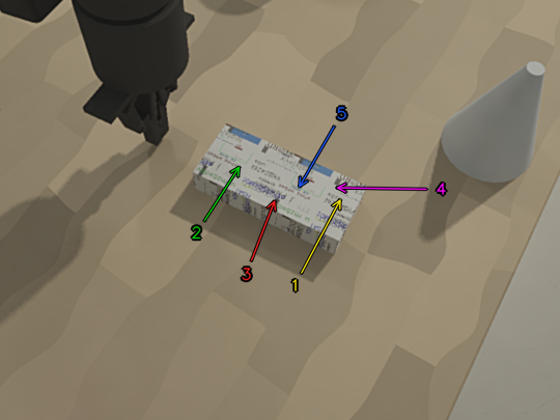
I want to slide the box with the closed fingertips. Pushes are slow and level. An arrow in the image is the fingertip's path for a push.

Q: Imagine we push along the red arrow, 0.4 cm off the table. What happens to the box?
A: It slides along with almost no turn.
